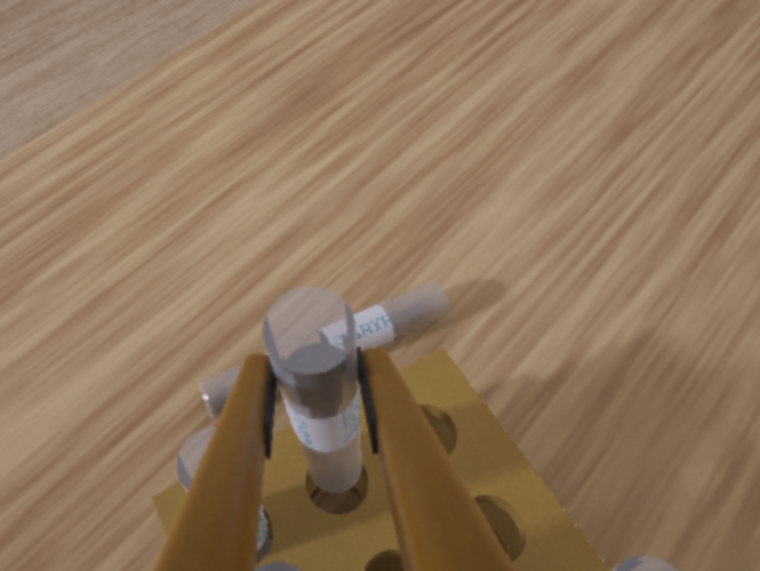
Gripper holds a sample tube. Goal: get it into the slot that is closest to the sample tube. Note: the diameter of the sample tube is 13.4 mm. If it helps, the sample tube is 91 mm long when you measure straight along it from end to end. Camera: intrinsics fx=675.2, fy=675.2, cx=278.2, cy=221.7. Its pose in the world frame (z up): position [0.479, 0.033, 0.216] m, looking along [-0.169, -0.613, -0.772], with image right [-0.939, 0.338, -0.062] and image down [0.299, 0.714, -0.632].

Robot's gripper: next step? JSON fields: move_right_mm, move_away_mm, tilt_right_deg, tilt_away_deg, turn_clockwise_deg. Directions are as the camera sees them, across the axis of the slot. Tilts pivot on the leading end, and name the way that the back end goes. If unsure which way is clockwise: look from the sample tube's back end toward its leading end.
{"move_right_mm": 0.5, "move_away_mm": -3.5, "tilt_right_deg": 2, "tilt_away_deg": 8, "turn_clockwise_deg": 0}
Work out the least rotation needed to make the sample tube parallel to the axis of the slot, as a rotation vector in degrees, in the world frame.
[6, -5, 0]
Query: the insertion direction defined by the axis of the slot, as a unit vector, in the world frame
[0.00, 0.00, -1.00]
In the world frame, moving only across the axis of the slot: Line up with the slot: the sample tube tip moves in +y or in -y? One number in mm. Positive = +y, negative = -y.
3.4
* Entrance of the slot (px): (337, 481)
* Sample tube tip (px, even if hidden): (335, 466)
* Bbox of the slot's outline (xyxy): [305, 450, 368, 514]
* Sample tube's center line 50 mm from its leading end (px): (324, 410)
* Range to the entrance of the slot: 18.5 cm
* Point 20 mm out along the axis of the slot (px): (337, 452)
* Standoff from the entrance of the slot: 1.0 mm
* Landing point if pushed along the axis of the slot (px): (335, 467)
